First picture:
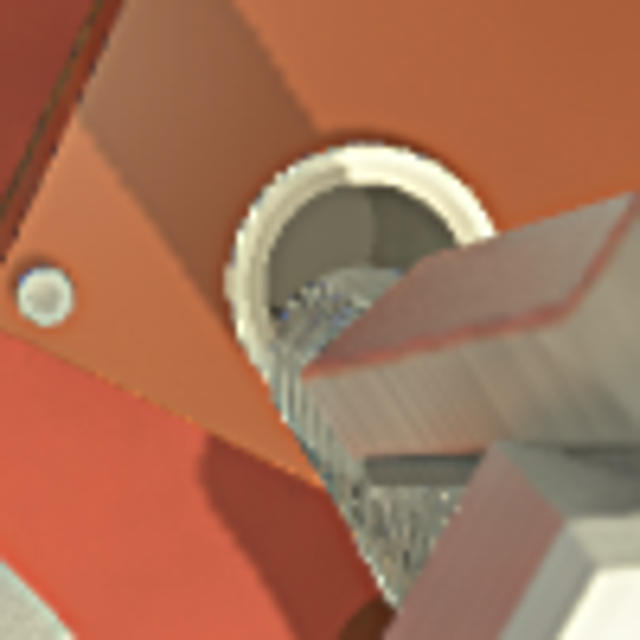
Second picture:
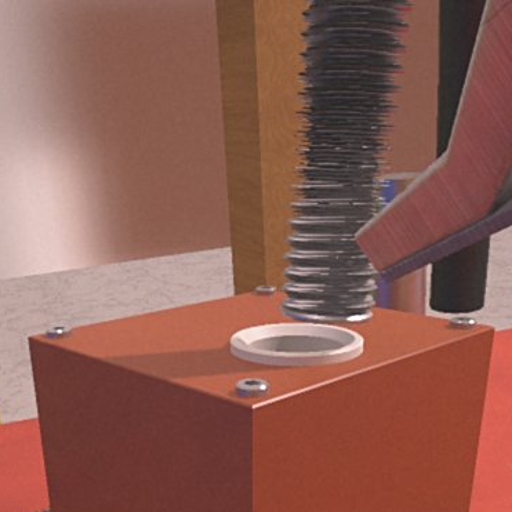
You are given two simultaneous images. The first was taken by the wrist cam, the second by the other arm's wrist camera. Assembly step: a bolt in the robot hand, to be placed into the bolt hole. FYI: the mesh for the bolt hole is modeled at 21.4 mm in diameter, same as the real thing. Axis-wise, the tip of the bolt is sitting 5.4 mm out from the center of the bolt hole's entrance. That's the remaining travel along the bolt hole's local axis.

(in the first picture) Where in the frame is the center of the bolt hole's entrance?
(370, 287)
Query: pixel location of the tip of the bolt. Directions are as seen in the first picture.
(360, 361)
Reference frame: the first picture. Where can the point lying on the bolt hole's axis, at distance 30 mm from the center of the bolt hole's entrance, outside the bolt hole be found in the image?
(424, 331)
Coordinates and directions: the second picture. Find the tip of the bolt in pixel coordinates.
(325, 315)
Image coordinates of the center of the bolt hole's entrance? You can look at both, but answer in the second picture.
(296, 337)
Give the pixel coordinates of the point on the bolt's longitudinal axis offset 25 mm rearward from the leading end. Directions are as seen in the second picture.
(338, 187)
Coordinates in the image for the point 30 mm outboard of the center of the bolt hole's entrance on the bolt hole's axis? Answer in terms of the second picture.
(300, 188)
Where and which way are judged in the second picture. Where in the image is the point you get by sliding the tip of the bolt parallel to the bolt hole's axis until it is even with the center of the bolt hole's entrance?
(324, 341)
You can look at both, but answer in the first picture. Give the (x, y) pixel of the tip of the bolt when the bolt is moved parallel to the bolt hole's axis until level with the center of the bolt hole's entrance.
(352, 352)
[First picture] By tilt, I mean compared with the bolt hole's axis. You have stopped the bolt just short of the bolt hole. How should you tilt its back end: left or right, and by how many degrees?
Left, 2°
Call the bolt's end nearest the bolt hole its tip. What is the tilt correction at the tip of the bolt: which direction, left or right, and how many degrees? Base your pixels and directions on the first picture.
Right, 2°
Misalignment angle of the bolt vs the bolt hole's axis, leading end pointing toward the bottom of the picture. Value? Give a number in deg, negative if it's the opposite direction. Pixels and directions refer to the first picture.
-3
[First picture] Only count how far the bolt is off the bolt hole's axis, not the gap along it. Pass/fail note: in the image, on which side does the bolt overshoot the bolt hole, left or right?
Left
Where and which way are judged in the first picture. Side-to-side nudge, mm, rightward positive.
1.3 mm
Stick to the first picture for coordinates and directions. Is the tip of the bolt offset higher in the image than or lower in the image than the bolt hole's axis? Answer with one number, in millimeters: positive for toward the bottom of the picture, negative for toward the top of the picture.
6.8
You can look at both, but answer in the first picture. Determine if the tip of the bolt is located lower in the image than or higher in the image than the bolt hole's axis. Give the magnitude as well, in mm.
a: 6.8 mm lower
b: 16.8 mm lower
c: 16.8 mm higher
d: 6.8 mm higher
a
